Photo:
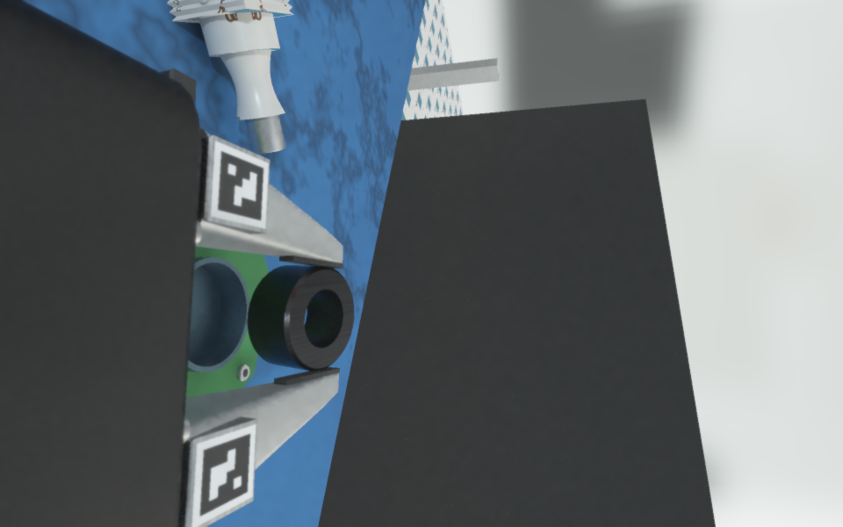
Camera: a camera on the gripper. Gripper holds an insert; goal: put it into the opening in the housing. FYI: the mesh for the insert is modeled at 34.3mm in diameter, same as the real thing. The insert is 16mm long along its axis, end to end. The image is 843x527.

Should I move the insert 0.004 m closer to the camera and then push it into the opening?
Not yet. Tilt the insert's rear end 3.0° up in the image and 12.9° farther from the camera, pivoting on its leading end. Then make that move, and slide it straight in.
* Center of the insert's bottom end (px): (287, 314)
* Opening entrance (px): (214, 314)
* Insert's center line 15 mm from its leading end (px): (321, 318)
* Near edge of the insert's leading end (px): (247, 312)
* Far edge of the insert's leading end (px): (320, 316)
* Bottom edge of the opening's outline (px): (209, 366)
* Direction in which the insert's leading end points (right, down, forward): [-0.88, -0.02, 0.47]
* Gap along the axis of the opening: 0.027 m
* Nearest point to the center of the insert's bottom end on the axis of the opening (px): (280, 316)
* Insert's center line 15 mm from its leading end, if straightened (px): (327, 315)
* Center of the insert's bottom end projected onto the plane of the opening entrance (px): (222, 312)
